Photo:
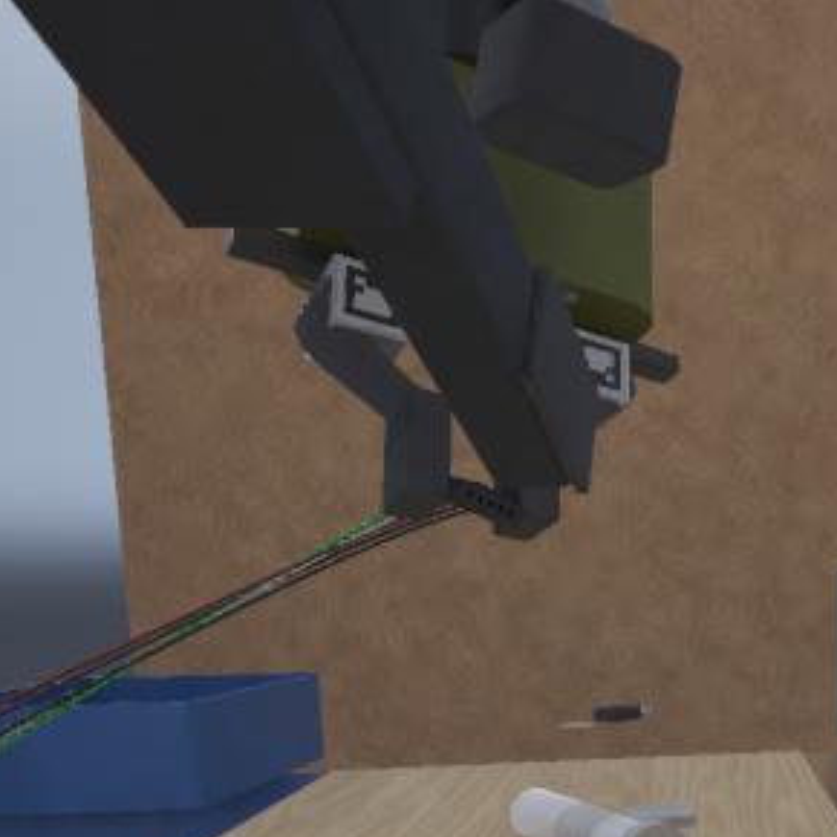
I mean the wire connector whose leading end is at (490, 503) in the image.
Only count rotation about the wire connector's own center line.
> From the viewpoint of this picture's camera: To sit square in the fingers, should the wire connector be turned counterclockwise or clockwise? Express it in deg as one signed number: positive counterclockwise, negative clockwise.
14.9
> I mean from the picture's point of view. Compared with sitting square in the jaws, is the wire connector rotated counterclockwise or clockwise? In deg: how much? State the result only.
14.9° clockwise
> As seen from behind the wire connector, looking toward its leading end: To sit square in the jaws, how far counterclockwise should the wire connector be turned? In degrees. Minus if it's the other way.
-14.9
